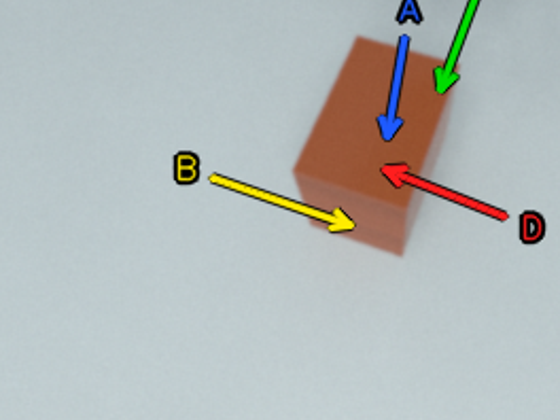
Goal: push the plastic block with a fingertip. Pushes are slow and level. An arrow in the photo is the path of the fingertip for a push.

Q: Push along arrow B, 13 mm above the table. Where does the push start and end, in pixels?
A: From (213, 178) to (350, 225)

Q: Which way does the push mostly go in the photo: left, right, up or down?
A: right

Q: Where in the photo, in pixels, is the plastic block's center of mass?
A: (380, 150)

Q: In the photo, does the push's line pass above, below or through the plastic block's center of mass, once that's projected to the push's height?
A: Below it

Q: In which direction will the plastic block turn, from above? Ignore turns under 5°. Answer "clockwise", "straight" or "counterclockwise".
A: counterclockwise
